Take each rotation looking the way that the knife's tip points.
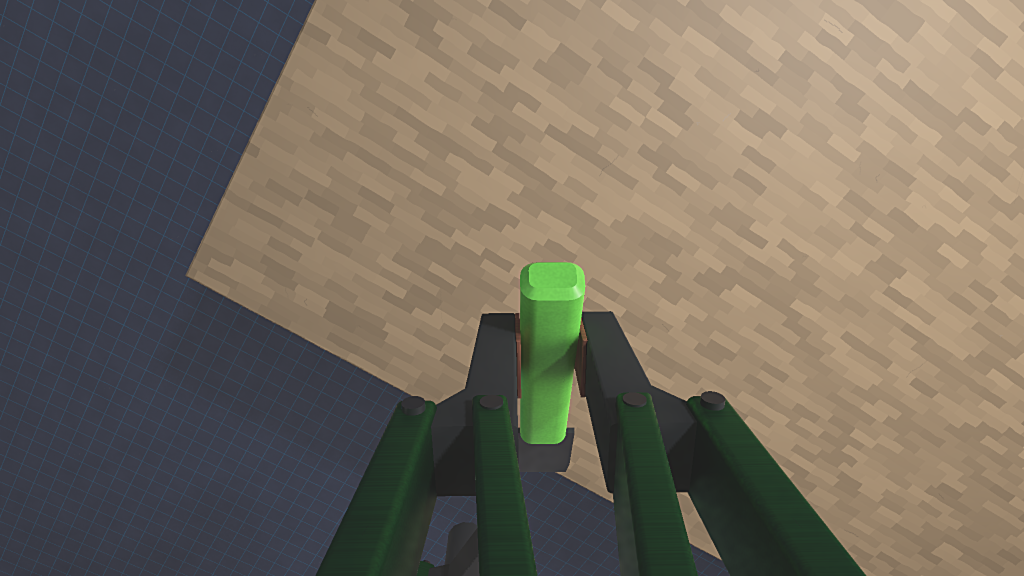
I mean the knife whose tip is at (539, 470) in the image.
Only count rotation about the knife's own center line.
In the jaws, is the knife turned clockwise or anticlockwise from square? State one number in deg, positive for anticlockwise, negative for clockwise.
-0.8
